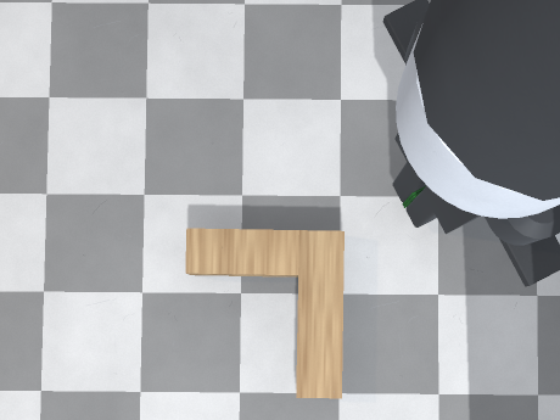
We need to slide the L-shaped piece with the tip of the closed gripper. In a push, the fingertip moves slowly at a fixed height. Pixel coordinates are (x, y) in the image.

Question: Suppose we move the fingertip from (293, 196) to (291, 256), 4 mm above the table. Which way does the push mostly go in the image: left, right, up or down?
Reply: down

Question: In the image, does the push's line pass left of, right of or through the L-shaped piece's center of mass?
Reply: Through it

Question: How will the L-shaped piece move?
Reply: It slides along with almost no turn.
